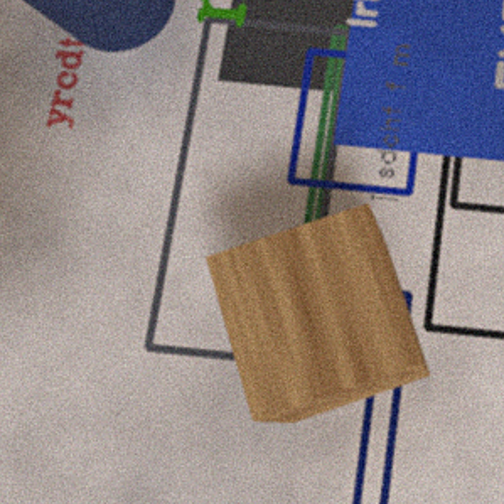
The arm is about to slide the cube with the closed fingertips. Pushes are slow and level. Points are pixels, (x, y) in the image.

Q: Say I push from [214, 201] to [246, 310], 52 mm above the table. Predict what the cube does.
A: It slides, and turns counterclockwise by about 30° (seen from above).

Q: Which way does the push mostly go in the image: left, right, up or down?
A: down
